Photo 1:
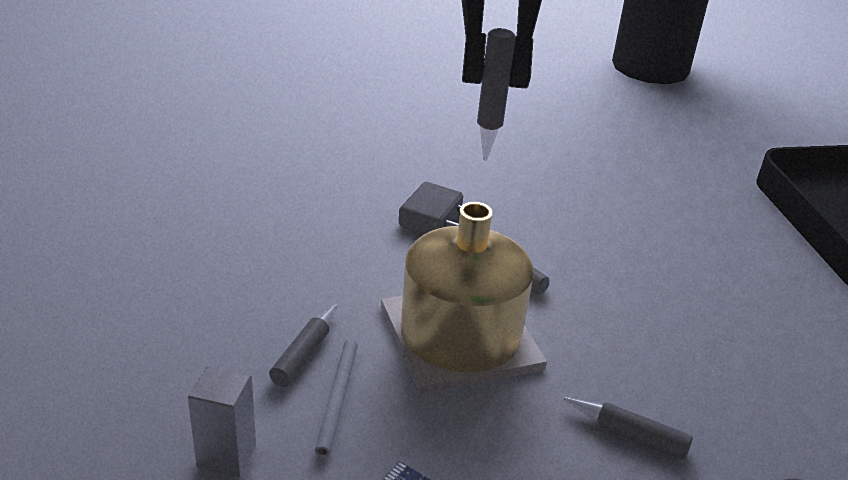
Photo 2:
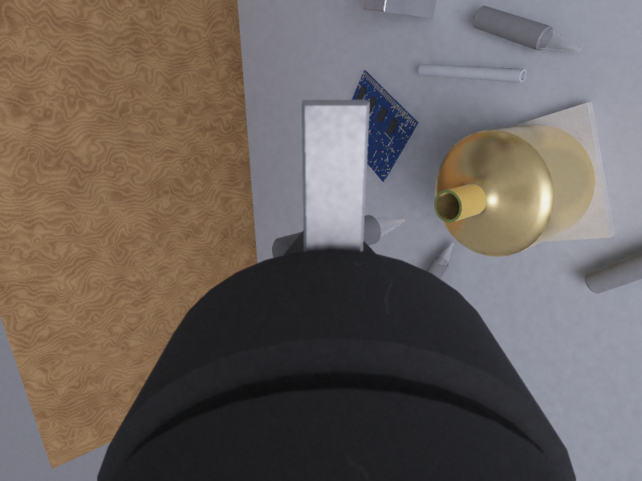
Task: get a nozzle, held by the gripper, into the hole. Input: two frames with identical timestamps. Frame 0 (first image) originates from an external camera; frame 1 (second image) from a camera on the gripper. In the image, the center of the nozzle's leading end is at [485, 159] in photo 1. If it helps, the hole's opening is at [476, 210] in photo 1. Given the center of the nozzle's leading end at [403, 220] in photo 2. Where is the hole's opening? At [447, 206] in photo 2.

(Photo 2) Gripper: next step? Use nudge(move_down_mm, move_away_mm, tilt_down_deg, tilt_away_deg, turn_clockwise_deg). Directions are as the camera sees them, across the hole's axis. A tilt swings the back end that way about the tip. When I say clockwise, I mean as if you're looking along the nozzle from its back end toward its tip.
nudge(-0.6, -1.1, 0, 0, 0)
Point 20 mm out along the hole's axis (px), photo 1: [480, 175]
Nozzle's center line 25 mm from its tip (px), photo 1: [491, 110]
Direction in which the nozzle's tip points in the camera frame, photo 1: [-0.07, 0.81, 0.58]
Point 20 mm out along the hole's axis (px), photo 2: [418, 214]
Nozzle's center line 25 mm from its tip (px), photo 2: [359, 232]
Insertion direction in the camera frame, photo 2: [0.80, -0.22, 0.56]
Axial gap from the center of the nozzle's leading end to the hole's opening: 28.6 mm
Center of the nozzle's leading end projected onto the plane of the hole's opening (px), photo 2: [446, 208]
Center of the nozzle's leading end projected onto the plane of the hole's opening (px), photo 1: [478, 211]
